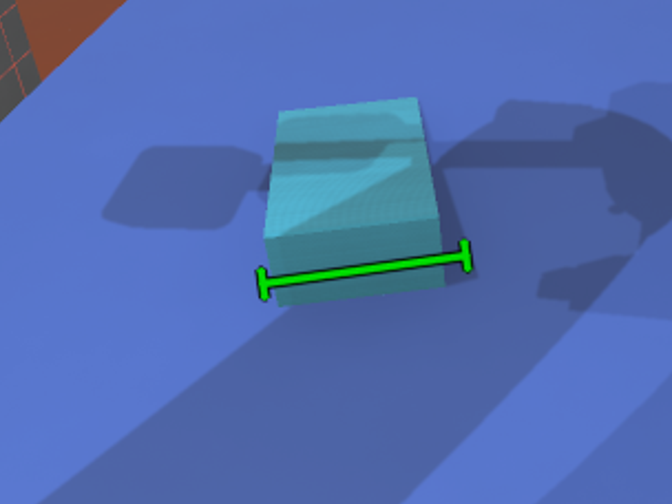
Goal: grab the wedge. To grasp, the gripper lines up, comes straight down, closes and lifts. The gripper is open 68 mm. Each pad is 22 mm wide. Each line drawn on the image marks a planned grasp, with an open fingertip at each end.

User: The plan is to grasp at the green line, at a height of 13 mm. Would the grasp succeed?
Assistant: Yes
